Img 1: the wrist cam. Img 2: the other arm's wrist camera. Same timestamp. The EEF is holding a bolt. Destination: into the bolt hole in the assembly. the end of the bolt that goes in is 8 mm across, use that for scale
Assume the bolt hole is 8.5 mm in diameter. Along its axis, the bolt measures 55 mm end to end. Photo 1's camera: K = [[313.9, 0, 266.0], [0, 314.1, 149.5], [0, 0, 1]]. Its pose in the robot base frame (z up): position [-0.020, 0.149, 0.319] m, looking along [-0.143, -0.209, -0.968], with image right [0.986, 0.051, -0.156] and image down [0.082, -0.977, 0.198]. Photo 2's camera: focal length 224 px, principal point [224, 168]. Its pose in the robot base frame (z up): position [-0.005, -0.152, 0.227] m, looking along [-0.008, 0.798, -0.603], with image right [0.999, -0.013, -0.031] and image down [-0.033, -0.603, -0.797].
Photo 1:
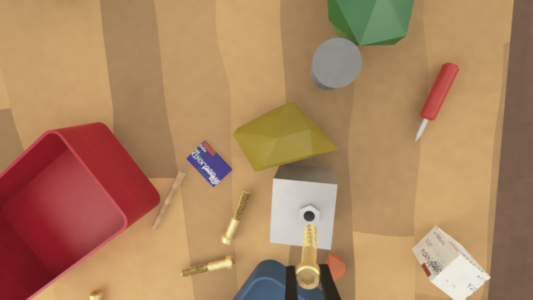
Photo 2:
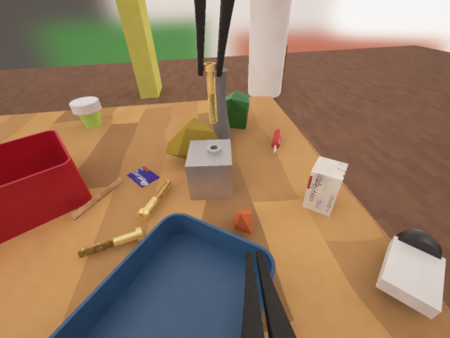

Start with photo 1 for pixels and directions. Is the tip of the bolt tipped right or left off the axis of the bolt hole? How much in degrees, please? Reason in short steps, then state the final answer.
Tip at [310, 229]
50 mm back along its center line: [308, 273]
If it were straight, that would be at [308, 273]
The difference has a component of 0.4 px left
At about 2.06 px/mm, that's 0.4 / 2.06 = 0.2 mm
Its back end leans asin(0.2 / 50) = 0° that way
=> 0°
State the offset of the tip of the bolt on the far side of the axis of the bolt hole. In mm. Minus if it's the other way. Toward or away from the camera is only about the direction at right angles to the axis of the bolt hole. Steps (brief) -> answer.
Photo 1: tip at [310, 229], bolt hole at [309, 216]
Photo 2: tip at [213, 121], bolt hole at [214, 147]
Let g be the gap along the axis, d the offset away from photo 1's camera, and s the offset to the right in photo 1
s ≈ 1.4 mm
In photo 1 it looks 8.0 mm out along the axis: 0.4 g + 0.92 d - 0.01 s = 8.0
In photo 2 it looks 25.9 mm out along the axis: 0.85 g - 0.52 d - 0.02 s = 25.9
Solving: g = 28.3 mm, d = -3.6 mm
=> -3.6
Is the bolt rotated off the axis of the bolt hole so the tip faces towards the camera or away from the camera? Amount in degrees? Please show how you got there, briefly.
If it were straight, the bolt would be seen about 25° from end-on
It's seen about 25° from end-on
Its back end leans 25 - 25 = 0°
=> 0°
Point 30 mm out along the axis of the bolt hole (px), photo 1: [308, 234]
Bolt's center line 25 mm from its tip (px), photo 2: [212, 97]
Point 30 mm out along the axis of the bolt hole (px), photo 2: [212, 121]
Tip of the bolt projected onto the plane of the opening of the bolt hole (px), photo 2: [215, 145]
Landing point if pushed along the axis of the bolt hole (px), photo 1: [311, 211]
